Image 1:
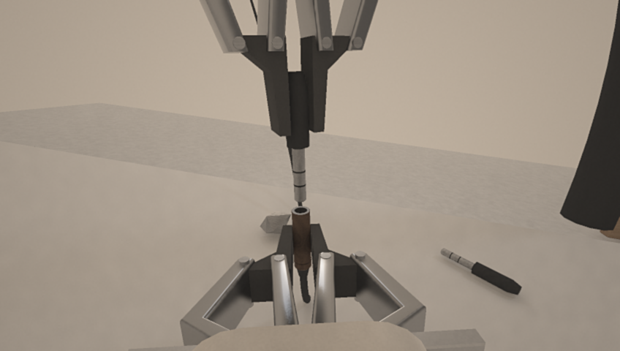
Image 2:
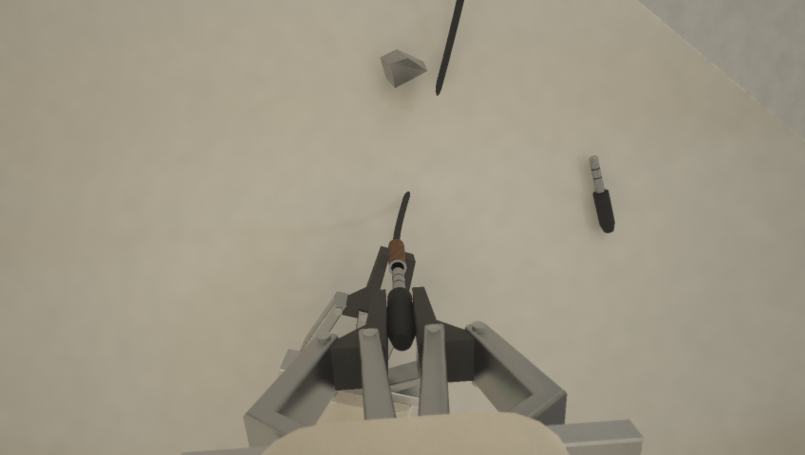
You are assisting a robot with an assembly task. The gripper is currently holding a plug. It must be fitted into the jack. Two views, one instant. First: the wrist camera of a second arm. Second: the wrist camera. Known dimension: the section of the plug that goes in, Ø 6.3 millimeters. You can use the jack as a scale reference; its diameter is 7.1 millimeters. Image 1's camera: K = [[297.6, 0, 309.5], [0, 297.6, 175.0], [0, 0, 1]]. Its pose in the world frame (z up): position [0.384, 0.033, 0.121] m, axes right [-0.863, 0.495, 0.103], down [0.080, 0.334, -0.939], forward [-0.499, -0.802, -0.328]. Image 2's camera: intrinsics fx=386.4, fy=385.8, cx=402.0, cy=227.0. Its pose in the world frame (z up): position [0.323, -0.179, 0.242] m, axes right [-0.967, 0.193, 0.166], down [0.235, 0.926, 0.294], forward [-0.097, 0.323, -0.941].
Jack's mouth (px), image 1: (300, 210)
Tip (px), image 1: (300, 200)
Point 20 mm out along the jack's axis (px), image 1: (299, 175)
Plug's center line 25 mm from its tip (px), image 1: (298, 155)
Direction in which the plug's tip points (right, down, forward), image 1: [0.03, 0.93, 0.36]
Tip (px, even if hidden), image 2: (398, 272)
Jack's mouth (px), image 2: (397, 267)
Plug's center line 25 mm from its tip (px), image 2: (399, 293)
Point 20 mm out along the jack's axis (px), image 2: (398, 283)
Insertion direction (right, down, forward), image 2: [-0.04, -0.29, 0.96]
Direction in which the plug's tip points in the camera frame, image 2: [-0.03, -0.29, 0.96]
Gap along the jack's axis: 5.8 mm
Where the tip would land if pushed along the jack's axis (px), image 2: (397, 268)
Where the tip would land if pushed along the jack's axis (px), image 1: (300, 210)
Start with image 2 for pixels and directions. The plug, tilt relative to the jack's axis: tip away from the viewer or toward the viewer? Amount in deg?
0°
